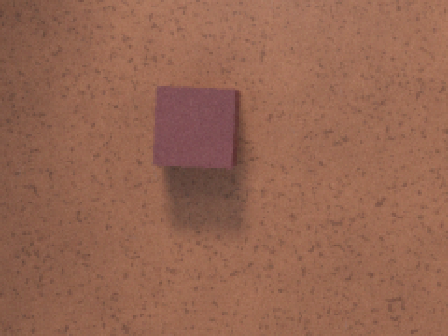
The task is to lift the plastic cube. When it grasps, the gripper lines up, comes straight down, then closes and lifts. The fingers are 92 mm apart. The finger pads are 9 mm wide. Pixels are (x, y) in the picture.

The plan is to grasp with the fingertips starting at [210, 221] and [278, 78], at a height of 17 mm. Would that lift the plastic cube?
No.
